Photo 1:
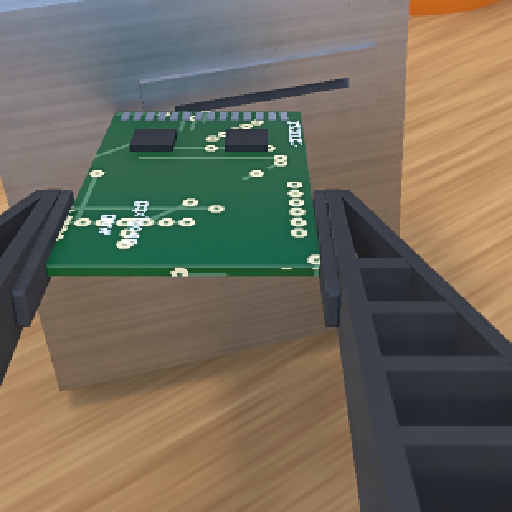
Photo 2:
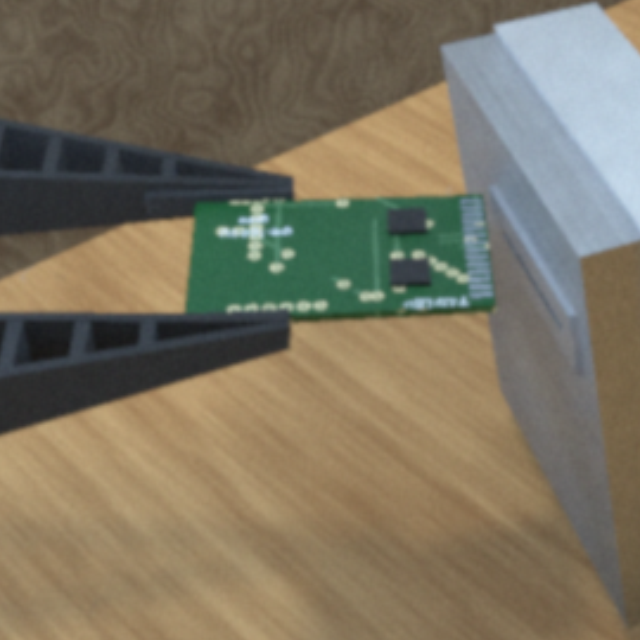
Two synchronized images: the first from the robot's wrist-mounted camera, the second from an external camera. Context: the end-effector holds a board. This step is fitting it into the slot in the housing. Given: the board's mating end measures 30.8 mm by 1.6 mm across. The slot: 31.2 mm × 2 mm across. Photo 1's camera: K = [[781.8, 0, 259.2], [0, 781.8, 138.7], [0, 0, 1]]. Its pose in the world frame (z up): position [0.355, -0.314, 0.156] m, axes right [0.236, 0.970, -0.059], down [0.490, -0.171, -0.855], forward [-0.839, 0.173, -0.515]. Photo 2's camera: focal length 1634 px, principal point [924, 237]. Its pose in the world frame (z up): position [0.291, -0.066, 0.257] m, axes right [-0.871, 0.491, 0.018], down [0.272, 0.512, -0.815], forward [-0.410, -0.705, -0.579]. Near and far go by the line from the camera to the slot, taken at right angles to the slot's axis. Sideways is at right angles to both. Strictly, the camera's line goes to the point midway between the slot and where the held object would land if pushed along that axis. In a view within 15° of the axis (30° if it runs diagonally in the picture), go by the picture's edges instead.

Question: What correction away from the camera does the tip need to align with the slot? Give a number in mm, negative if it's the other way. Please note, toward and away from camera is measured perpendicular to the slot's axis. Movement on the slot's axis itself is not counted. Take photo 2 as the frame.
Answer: -8.4
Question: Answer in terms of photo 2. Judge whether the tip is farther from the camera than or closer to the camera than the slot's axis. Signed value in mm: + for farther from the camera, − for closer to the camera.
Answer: 8.4
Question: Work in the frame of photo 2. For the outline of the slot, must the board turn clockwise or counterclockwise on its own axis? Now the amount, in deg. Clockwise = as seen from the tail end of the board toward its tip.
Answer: 4° counterclockwise
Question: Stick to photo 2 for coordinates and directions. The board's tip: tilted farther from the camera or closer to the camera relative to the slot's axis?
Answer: closer
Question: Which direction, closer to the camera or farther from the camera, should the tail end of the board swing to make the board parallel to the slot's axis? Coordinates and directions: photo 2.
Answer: closer
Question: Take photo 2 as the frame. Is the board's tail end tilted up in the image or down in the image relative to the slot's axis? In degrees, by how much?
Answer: 14° up
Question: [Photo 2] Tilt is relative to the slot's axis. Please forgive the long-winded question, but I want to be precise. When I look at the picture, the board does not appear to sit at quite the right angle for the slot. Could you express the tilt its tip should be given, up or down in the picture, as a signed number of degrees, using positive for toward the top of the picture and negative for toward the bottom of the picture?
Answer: +14°
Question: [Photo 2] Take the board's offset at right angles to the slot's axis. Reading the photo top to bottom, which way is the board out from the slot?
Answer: Toward the top
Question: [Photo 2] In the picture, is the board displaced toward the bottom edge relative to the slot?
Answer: No
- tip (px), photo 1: [208, 115]
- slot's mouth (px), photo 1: [264, 96]
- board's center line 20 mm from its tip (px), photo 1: [200, 167]
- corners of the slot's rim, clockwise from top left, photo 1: [174, 106], [349, 77], [349, 87], [175, 116]
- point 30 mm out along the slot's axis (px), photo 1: [314, 190]
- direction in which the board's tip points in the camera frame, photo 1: [0.00, -0.40, 0.92]
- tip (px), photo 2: [489, 250]
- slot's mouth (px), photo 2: [531, 278]
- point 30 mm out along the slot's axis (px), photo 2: [349, 331]
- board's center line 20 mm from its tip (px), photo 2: [366, 256]
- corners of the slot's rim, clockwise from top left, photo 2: [501, 226], [561, 324], [563, 334], [503, 235]
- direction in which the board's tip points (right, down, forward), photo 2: [0.95, -0.04, 0.31]
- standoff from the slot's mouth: 3.8 mm
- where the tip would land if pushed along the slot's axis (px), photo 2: [511, 244]
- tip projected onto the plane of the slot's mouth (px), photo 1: [204, 105]
